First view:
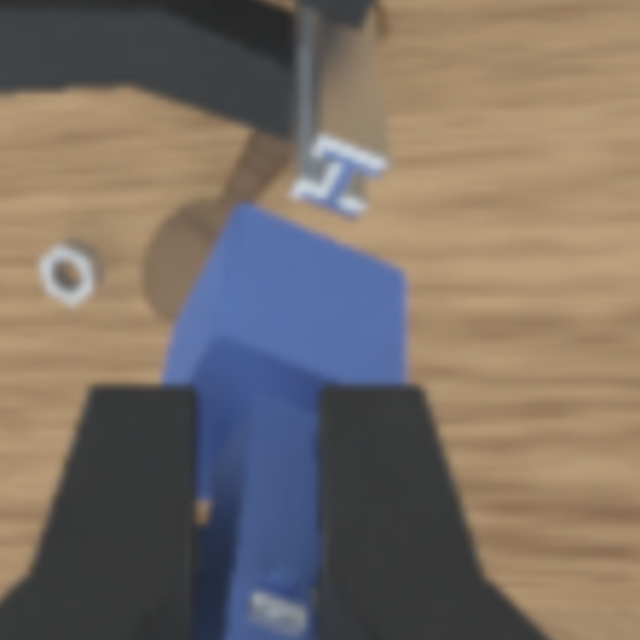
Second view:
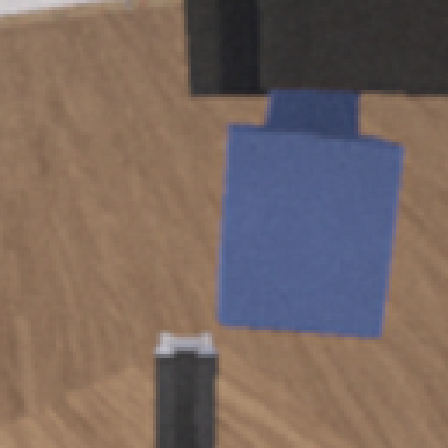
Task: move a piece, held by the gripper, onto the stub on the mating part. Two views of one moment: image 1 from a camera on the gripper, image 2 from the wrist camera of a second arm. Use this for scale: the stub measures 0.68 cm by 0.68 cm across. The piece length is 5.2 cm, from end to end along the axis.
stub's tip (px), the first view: [339, 183]
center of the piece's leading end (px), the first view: [286, 304]
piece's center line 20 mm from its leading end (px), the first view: [269, 449]
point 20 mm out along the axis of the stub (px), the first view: [343, 309]
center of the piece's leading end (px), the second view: [293, 312]
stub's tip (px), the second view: [186, 339]
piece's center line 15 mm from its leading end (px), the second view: [306, 174]
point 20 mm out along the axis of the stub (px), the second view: [187, 154]
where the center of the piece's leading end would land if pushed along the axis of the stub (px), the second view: [292, 340]
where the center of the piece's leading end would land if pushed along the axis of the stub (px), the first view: [287, 284]
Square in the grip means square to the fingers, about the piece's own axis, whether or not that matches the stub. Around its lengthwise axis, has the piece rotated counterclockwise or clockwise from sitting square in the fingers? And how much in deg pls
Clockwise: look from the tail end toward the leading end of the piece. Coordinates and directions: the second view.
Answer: 24° clockwise
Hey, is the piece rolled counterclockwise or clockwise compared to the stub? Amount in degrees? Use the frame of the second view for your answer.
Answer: 1° clockwise
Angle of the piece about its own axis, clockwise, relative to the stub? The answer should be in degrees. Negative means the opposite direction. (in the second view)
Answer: 1
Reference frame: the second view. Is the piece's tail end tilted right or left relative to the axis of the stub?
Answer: right
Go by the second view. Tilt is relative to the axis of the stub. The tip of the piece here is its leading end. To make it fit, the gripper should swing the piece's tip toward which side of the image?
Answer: Right
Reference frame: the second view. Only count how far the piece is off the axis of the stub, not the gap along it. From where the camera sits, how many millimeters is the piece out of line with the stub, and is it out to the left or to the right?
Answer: 12 mm, to the right
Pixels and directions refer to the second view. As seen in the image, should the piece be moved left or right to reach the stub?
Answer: Left
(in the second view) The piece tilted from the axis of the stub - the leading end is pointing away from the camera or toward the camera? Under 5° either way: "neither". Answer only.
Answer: neither
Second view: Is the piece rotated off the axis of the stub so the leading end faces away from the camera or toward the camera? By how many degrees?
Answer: 2° away
